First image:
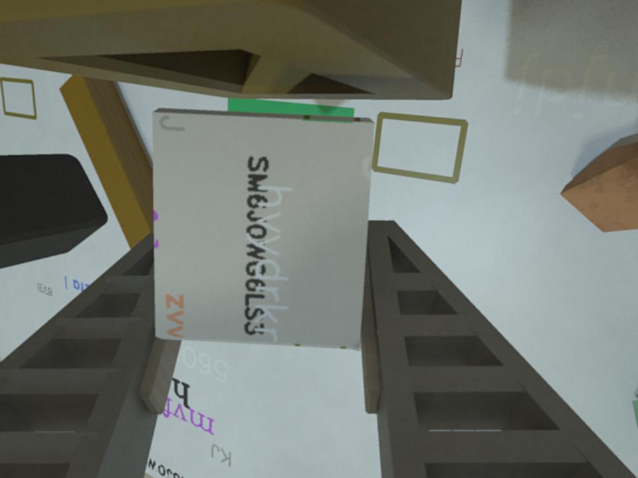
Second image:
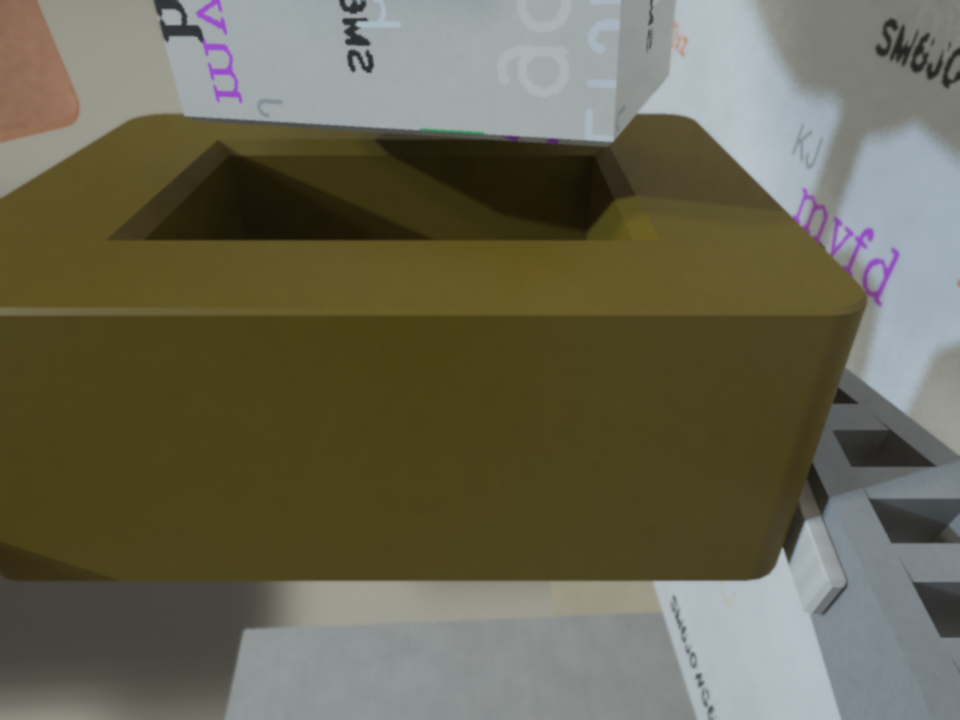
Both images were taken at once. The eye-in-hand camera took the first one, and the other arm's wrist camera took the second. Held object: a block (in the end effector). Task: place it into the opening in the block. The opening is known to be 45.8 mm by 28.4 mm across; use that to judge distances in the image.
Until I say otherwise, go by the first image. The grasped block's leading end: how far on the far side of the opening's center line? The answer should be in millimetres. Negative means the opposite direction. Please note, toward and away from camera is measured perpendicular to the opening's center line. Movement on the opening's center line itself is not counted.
0.5

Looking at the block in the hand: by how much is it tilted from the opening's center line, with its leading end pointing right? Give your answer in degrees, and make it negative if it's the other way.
1

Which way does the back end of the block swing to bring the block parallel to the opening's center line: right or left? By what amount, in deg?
Right, 1 deg

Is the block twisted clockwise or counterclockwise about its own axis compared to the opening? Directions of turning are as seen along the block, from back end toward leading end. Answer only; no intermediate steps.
Clockwise

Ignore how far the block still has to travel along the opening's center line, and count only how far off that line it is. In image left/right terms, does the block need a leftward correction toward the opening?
Yes

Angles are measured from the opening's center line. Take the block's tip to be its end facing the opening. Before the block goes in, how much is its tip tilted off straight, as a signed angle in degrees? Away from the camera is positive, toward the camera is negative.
+3°

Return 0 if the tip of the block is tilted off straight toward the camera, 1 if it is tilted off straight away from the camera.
1

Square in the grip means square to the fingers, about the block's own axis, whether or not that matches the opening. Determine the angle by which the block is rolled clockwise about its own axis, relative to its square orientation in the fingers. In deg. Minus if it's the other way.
0
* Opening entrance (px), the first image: (241, 79)
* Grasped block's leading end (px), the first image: (281, 125)
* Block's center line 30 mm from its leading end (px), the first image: (276, 294)
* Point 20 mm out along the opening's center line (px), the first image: (241, 200)
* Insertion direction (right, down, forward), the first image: [0.04, -0.97, -0.22]
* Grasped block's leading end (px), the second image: (436, 100)
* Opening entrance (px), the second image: (399, 181)
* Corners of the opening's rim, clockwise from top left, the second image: (129, 233), (226, 143), (595, 143), (639, 233)
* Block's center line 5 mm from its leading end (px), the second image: (432, 50)
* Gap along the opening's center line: 7.0 mm
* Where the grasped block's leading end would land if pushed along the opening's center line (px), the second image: (438, 164)
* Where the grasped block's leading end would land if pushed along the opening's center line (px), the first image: (282, 82)

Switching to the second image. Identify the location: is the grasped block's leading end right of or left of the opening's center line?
Right

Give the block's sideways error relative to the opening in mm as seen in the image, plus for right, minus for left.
+4.4 mm
